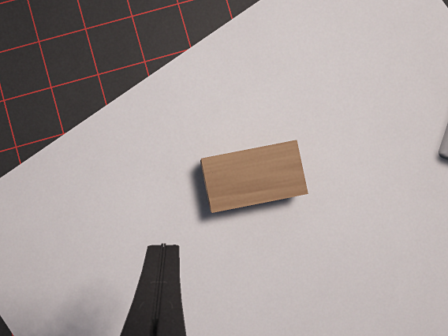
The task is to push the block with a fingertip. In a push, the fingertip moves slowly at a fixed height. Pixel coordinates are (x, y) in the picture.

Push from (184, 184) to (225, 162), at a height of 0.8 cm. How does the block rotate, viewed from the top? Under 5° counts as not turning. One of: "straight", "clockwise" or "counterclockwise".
clockwise

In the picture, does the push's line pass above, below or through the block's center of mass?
Above it

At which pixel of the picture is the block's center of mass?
(251, 176)

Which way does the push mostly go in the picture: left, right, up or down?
right
